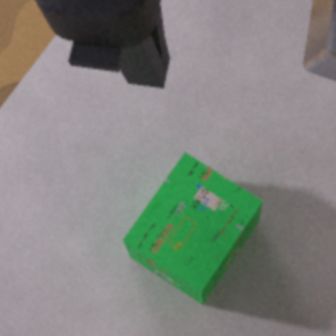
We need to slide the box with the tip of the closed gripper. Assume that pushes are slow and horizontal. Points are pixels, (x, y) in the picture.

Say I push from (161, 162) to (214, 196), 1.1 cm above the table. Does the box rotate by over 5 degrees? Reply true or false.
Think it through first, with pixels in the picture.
In the picture, it goes mostly right.
The center of mass is at (194, 230). Projected to the push's height, it's at (194, 235).
The push's line passes above the center of mass.
Pushing right, above the center of mass, turns it clockwise.
Answer: true
